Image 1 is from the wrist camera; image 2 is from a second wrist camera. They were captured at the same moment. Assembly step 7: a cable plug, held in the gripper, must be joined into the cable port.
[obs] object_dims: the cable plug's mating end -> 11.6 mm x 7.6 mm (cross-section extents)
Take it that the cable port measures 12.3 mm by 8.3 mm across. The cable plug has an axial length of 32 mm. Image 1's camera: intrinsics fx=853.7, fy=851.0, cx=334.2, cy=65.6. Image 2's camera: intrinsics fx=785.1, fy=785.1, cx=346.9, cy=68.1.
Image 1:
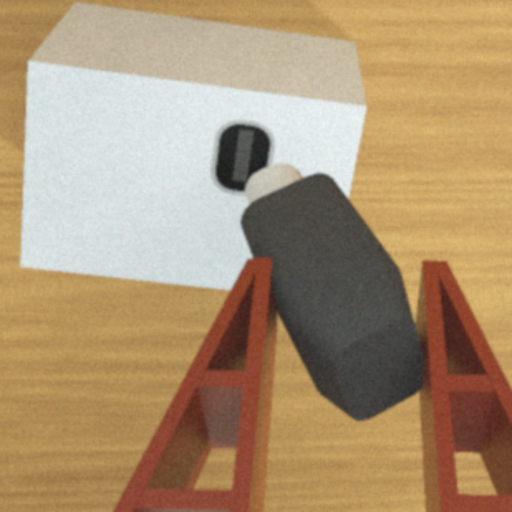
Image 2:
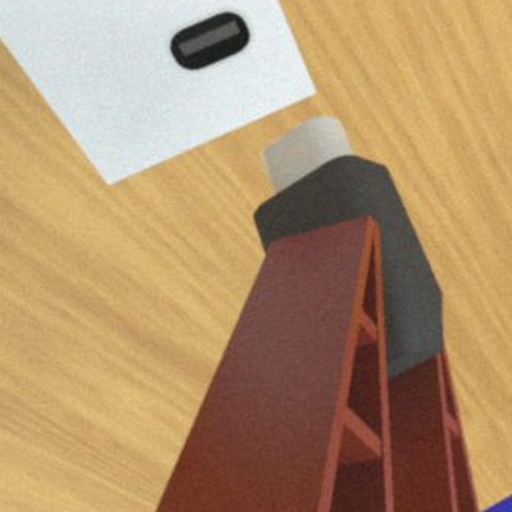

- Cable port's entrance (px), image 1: (242, 158)
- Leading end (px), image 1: (276, 198)
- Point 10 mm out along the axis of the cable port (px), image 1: (238, 189)
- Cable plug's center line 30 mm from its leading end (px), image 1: (373, 356)
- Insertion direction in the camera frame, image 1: [-0.04, -0.37, 0.93]
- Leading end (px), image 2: (300, 138)
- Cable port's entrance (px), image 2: (210, 41)
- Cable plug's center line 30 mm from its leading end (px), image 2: (382, 353)
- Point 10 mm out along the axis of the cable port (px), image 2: (222, 78)
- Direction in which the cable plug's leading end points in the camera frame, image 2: [-0.35, -0.80, 0.48]
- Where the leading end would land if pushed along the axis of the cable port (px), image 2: (262, 48)
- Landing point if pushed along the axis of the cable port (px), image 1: (280, 124)
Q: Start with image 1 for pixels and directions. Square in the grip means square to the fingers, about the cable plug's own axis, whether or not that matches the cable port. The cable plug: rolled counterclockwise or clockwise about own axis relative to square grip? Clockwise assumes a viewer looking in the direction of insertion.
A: Counterclockwise
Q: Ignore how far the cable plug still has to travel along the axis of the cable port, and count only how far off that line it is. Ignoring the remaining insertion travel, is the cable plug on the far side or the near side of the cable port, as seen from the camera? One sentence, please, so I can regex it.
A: It is on the near side.
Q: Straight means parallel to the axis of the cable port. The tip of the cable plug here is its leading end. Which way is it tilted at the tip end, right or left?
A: left
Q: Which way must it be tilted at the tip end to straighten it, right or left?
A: right
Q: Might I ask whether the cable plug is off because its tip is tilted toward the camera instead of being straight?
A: Yes
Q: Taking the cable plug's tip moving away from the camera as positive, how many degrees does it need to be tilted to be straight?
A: 4°
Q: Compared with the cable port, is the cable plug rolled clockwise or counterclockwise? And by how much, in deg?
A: Counterclockwise, 24°
